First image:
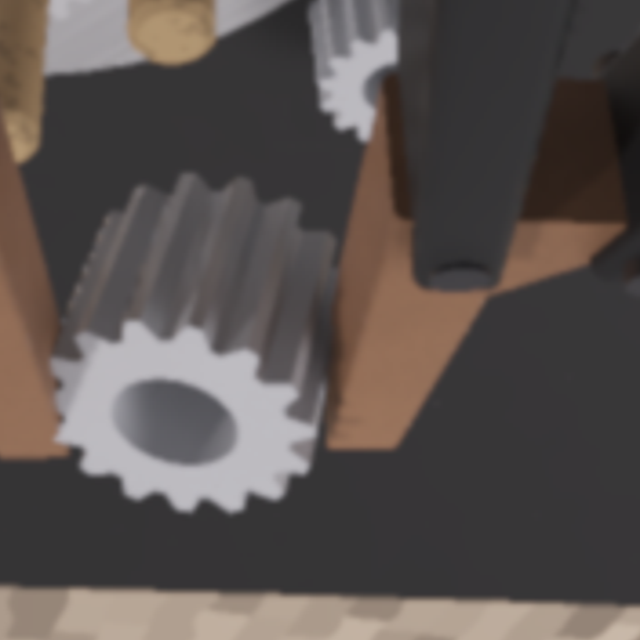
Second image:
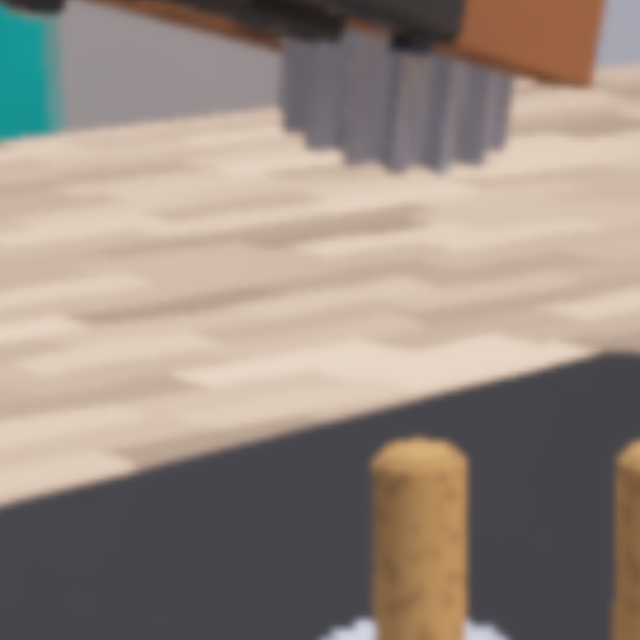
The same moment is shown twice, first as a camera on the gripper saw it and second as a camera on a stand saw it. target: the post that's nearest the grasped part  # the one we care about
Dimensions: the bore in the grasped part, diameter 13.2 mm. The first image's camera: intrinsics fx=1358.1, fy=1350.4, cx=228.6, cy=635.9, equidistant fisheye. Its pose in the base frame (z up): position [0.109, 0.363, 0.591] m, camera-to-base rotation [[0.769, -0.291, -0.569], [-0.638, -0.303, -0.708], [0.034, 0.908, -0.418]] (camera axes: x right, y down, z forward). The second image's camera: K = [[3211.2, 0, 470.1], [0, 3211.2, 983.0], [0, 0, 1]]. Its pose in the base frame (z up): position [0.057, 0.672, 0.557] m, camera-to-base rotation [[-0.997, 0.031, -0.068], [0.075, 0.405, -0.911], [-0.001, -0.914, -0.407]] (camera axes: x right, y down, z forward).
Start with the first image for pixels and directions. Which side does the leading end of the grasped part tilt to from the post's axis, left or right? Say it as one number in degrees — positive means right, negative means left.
14
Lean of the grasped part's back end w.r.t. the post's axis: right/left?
left
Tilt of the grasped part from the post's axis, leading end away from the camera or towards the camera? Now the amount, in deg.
away, 7°
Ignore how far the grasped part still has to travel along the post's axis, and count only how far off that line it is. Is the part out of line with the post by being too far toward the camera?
No
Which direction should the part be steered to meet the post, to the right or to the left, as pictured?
It should be steered to the left.
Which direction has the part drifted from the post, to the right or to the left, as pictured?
It has drifted to the right.
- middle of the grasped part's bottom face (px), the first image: [222, 272]
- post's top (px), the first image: [171, 37]
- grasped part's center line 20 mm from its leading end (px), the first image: [181, 401]
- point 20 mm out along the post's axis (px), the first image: [173, 142]
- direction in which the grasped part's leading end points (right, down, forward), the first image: [0.21, -0.83, 0.52]
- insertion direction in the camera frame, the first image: [-0.03, -0.91, 0.42]
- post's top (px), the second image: [419, 449]
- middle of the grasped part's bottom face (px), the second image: [392, 125]
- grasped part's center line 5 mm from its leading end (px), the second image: [397, 86]
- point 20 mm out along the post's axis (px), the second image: [418, 290]
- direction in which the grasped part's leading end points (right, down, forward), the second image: [-0.12, 0.78, 0.61]
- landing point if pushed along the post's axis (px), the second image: [396, 440]
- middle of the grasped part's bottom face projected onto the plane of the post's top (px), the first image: [213, 48]
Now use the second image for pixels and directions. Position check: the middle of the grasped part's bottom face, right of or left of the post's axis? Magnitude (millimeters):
left, 2.9 mm
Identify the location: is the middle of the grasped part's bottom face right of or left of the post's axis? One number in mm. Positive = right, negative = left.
-2.9
